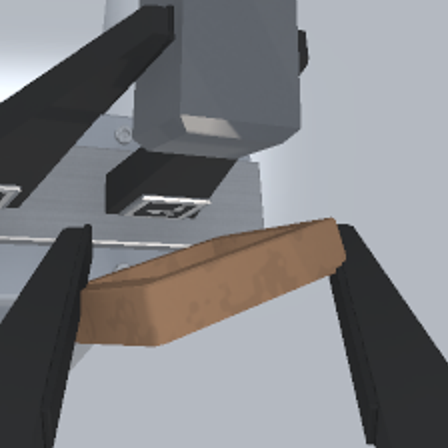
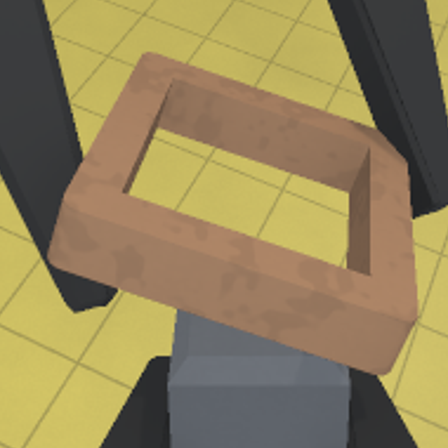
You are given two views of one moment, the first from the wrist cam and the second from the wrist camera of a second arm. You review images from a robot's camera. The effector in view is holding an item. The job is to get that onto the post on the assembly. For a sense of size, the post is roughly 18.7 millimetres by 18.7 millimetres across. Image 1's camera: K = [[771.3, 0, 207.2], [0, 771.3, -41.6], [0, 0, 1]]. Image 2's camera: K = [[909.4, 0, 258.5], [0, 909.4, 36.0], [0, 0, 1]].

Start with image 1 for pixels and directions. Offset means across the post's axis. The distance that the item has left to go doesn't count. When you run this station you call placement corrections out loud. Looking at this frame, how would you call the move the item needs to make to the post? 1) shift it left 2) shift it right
2

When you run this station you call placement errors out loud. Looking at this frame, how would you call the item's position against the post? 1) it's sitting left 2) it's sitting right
1

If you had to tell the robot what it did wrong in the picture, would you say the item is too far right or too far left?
I'd say it's too far left.

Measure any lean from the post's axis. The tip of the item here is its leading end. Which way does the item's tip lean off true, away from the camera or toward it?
Toward

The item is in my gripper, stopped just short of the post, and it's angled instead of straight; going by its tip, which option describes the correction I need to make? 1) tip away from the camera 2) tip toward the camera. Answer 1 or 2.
1

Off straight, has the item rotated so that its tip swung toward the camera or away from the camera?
Toward the camera

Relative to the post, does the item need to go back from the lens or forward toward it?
Forward toward the lens, 3 mm.

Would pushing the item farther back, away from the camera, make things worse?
Yes

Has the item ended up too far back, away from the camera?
Yes

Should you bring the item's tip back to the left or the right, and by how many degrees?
The right, 16°

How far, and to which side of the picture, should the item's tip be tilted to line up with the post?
16° to the right

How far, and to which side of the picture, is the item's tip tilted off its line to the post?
16° to the left
